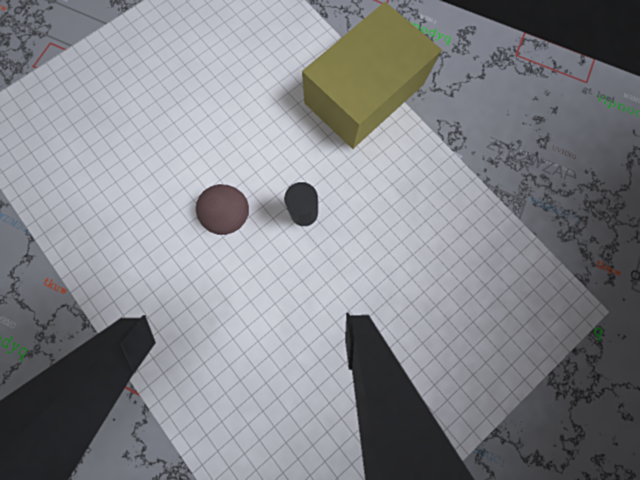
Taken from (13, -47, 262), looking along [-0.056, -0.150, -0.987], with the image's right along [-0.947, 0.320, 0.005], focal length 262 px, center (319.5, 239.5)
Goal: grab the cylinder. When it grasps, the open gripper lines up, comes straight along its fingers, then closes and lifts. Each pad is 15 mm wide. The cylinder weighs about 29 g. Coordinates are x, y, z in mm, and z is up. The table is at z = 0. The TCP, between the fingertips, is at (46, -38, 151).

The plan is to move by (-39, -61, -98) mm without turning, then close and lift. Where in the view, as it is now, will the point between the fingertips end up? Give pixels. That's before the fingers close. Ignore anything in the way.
(305, 218)

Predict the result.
The fingers miss it, and close on air.

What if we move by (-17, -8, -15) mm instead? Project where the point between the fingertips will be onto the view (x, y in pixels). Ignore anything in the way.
(286, 294)

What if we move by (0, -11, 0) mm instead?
(242, 302)

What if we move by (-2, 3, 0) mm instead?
(254, 332)

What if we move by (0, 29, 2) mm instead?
(268, 402)

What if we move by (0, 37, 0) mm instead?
(275, 422)

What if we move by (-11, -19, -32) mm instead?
(274, 275)

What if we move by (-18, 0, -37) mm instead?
(297, 305)

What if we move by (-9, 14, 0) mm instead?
(278, 354)
